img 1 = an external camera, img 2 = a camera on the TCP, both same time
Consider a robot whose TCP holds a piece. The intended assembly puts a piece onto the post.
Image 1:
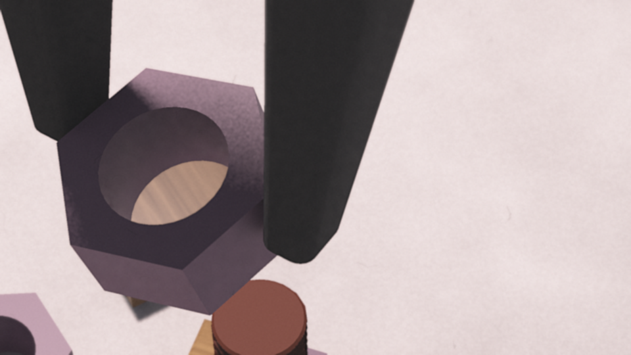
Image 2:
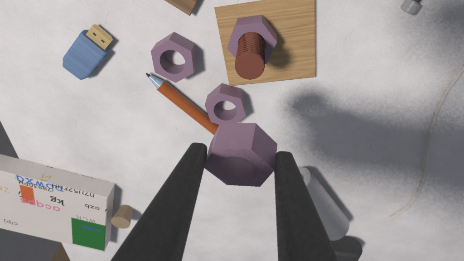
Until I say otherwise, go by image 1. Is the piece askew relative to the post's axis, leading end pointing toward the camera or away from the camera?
Away
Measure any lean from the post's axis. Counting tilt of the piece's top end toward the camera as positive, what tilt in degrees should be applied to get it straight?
-7°
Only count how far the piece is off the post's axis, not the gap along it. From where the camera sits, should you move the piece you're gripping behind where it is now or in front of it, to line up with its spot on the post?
Behind
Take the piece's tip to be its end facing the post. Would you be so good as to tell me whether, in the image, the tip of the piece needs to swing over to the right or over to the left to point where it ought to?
It needs to swing 11° over to the left.
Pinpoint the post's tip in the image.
[258, 318]
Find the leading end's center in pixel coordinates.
[191, 215]
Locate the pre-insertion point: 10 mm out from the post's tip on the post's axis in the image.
[256, 284]
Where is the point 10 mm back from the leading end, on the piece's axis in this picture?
[171, 178]
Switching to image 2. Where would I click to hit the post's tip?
[249, 66]
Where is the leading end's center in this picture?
[243, 142]
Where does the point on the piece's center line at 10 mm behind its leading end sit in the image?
[239, 161]
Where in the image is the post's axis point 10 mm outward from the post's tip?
[248, 75]
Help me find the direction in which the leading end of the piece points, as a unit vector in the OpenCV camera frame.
[0.18, -0.75, 0.64]
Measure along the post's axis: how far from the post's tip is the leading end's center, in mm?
45.0 mm
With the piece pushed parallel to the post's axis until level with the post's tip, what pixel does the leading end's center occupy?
[248, 90]
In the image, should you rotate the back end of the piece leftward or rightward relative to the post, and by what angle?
Rightward, 5°
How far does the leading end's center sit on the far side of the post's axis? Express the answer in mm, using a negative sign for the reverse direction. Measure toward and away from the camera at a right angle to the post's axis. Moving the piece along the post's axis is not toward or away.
13.9
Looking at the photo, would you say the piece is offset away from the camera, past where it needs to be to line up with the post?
Yes
